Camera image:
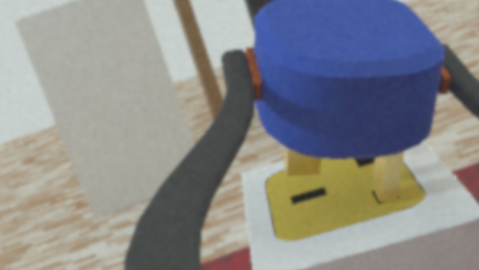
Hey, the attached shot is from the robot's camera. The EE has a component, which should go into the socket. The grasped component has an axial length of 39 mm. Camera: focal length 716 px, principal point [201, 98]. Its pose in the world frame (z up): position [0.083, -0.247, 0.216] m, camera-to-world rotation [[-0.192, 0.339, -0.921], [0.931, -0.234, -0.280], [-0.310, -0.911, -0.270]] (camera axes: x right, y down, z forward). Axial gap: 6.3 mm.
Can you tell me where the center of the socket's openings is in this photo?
[337, 187]

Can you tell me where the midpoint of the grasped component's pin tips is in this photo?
[332, 170]

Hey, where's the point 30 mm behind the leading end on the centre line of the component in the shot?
[342, 58]

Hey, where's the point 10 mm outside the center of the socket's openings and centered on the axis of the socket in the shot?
[327, 151]

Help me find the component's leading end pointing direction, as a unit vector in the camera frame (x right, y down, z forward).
[0.01, 0.88, 0.48]

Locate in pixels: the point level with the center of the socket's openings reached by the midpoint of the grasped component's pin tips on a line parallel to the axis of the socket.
[338, 192]

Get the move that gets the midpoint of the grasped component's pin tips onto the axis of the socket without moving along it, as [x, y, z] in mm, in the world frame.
[-3.2, -0.4, 0.0]

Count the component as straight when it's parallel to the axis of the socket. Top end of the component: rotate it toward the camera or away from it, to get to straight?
Away

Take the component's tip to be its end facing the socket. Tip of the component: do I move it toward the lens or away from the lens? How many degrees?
Toward the lens, 11.8°

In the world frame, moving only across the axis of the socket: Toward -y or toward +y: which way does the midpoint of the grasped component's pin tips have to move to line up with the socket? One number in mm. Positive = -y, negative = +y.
0.4

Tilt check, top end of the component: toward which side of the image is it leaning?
Right

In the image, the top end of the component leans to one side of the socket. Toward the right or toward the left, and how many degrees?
Toward the right, 17.6°

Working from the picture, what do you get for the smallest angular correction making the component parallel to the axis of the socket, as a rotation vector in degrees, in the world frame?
[19, -9, 0]

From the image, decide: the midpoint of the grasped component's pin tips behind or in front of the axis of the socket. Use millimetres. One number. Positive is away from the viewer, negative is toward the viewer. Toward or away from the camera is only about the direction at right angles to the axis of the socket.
-3.2
